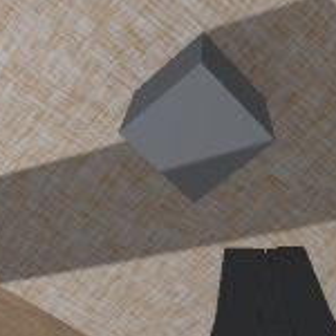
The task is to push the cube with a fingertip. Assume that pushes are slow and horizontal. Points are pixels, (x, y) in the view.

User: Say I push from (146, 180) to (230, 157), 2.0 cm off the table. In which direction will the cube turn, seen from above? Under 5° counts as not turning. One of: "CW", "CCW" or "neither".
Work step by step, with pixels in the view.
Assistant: In the view, it goes mostly right.
The center of mass is at (198, 114). Projected to the push's height, it's at (199, 110).
The push's line passes below the center of mass.
Pushing right, below the center of mass, turns it counterclockwise.
Answer: CCW
